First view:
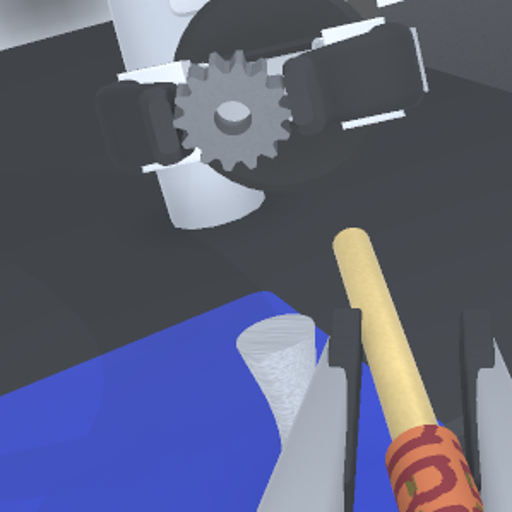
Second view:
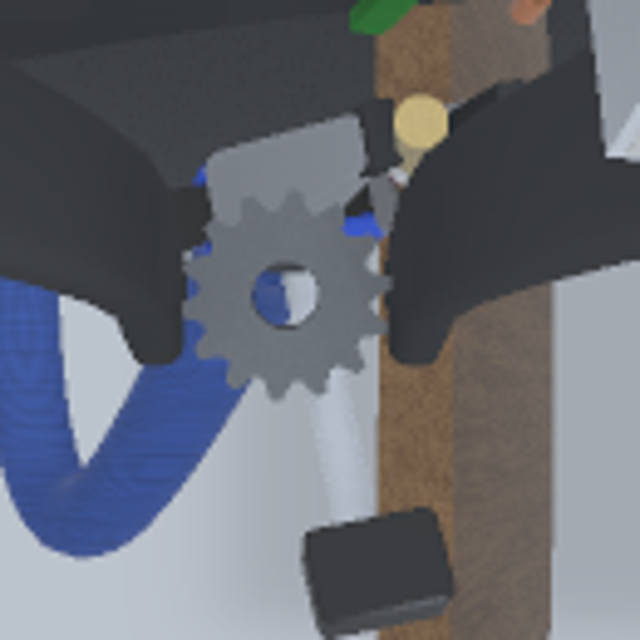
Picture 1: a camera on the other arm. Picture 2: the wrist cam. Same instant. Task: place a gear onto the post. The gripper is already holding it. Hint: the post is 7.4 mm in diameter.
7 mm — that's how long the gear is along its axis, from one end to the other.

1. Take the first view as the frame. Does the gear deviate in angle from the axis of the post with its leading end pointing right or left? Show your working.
Leading end at (232, 118)
10 mm back along its center line: (234, 98)
If it were straight, that would be at (229, 99)
The difference has a component of 4.8 px right
At about 4.79 px/mm, that's 4.8 / 4.79 = 1.0 mm
Its rear end leans asin(1.0 / 10) = 6° that way, so its leading end points left
Answer: Left

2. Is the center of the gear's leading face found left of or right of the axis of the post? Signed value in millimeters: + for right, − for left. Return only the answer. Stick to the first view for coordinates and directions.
-16.3

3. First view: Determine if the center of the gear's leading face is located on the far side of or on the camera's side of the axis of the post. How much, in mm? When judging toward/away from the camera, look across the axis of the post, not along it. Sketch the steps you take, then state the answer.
Leading end at (232, 118), post at (351, 244)
Gap along the axis ≈ 21.6 mm
Pushed straight on, it lands at (241, 164)
Its miss has a component of 104.5 px towards the camera
Scale that way ≈ 4.58 px/mm
Offset = 104.5 / 4.58 = 22.8 mm
Answer: Camera's side, 22.8 mm
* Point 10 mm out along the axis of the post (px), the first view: (343, 219)
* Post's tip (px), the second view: (421, 121)
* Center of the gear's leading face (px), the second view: (285, 294)
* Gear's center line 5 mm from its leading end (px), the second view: (285, 295)
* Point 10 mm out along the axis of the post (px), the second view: (422, 113)
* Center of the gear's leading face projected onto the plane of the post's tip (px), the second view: (301, 288)

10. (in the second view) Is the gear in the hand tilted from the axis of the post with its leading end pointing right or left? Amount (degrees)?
Left, 6°

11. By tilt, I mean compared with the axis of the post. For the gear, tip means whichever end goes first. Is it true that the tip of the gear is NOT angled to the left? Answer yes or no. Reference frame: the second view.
no
